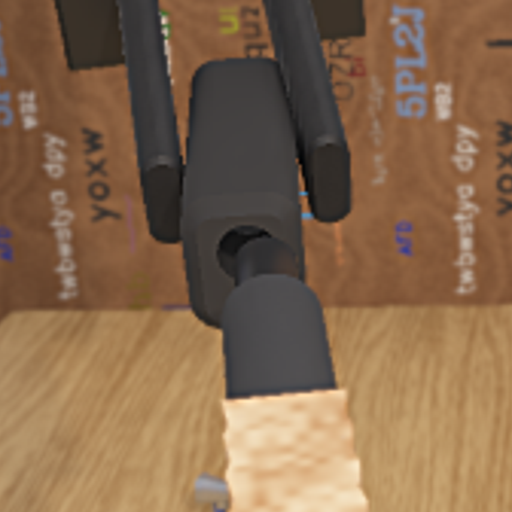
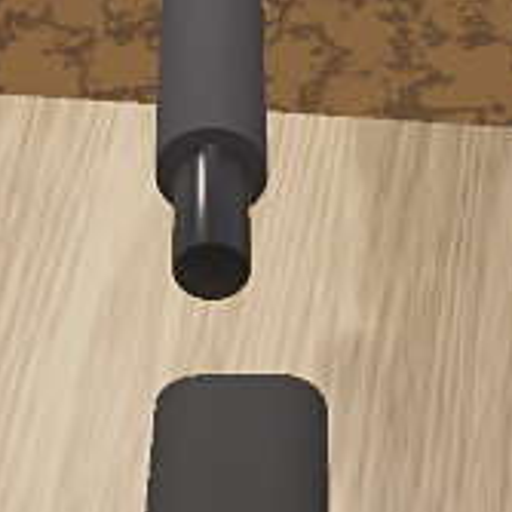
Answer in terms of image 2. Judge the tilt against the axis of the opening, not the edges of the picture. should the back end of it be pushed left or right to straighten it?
right
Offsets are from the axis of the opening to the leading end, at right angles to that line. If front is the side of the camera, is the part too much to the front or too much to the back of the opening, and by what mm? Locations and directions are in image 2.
Too much to the front, 5.2 mm.
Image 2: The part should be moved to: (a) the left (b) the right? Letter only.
b
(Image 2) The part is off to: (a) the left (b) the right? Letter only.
a
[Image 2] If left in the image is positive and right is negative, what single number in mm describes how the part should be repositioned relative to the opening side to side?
-3.4 mm
